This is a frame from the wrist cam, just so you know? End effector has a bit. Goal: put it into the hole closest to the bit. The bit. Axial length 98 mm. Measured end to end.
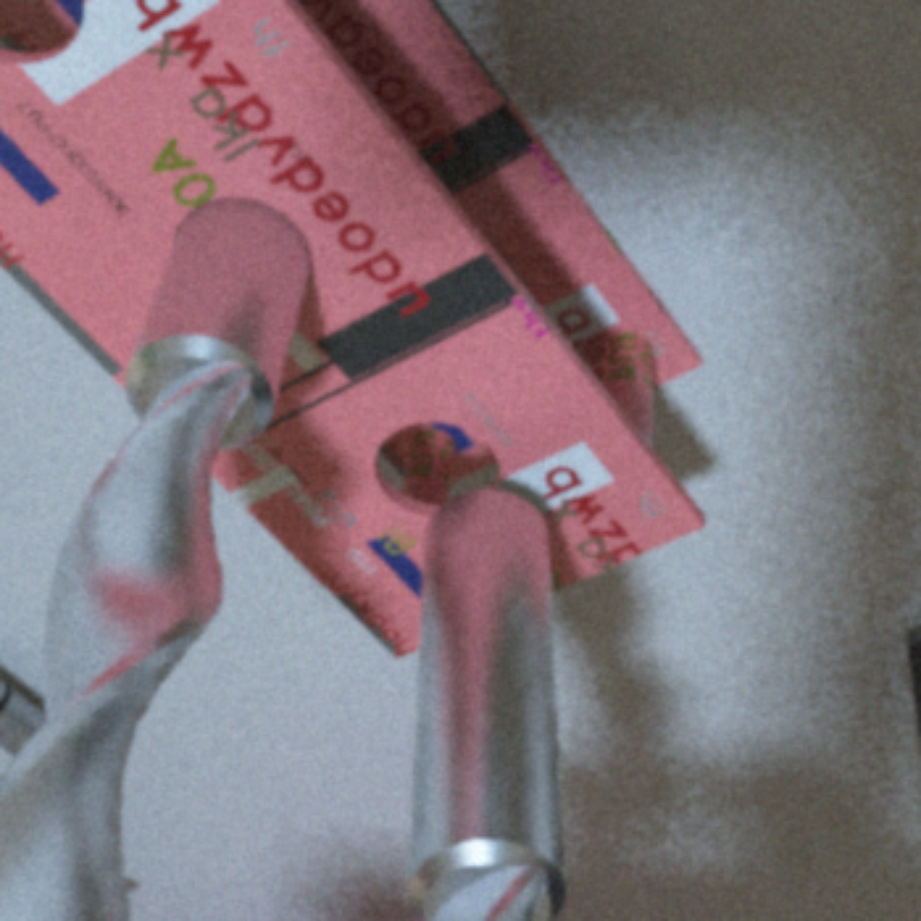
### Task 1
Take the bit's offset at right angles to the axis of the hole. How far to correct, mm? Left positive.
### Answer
5.2 mm

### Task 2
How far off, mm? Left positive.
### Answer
-5.2 mm

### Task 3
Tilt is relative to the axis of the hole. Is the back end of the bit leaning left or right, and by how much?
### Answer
Right, 4°

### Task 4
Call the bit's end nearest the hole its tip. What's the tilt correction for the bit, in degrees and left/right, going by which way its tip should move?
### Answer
4° right

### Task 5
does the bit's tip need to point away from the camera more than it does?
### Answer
no

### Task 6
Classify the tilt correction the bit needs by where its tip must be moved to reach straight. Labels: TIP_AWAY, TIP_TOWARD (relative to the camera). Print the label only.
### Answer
TIP_TOWARD

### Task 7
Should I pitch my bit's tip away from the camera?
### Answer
No.

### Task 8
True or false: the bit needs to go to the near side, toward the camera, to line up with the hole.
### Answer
True
